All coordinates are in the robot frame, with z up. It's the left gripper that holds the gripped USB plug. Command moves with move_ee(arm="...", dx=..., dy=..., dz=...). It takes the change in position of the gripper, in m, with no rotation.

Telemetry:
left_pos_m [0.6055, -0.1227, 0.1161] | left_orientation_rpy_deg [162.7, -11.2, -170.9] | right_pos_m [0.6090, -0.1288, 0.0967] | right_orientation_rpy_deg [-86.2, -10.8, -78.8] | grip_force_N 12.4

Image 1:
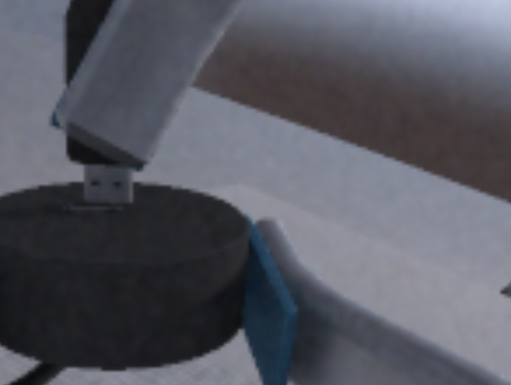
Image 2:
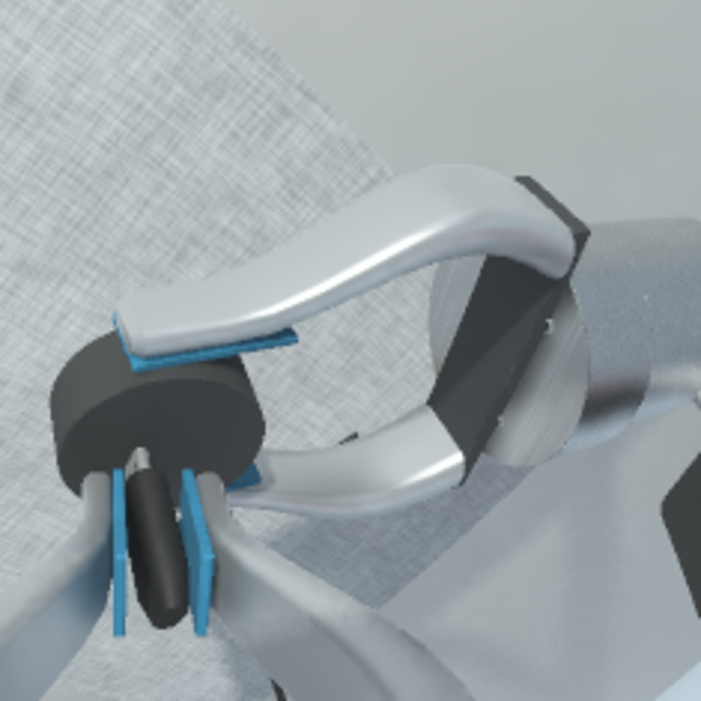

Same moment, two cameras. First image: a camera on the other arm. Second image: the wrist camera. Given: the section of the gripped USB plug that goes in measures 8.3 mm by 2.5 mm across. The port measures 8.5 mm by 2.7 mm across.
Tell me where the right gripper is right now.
[0.6090, -0.1288, 0.0967]
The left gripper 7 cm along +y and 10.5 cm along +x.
move_ee(arm="left", dx=0.1050, dy=0.0700, dz=0.0000)
